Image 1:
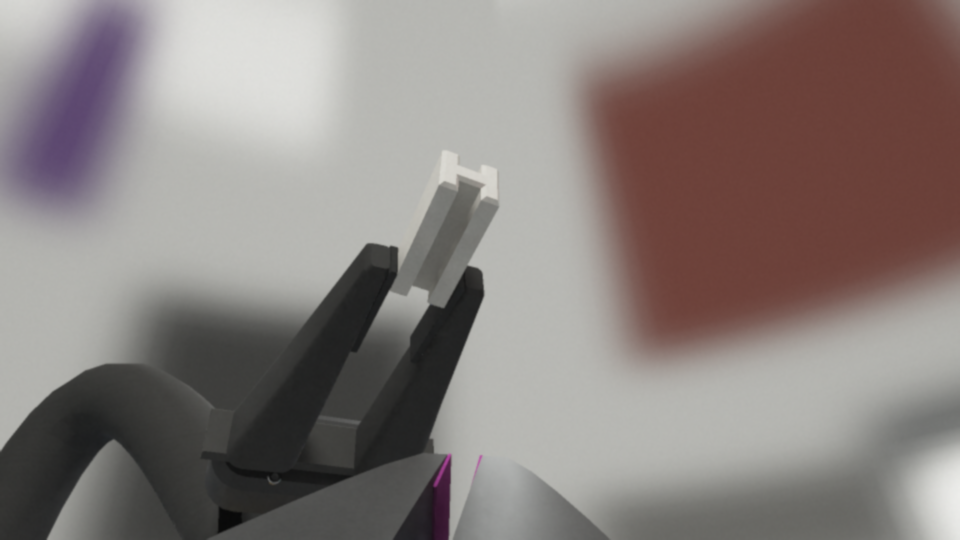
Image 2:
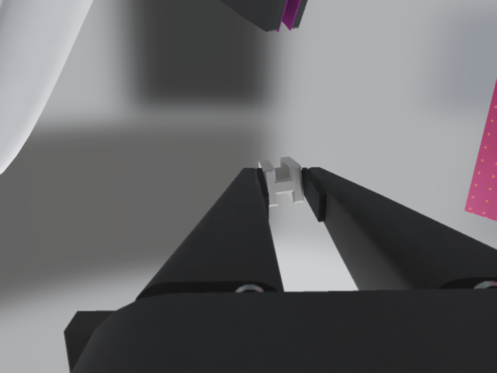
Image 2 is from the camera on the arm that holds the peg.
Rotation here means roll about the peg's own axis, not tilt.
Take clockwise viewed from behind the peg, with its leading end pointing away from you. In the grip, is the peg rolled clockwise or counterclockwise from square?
Counterclockwise
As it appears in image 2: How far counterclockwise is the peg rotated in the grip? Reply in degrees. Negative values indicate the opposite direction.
7.4
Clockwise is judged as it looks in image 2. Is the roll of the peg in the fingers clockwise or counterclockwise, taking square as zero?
Counterclockwise
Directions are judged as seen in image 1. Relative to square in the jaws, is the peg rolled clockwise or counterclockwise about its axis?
Clockwise
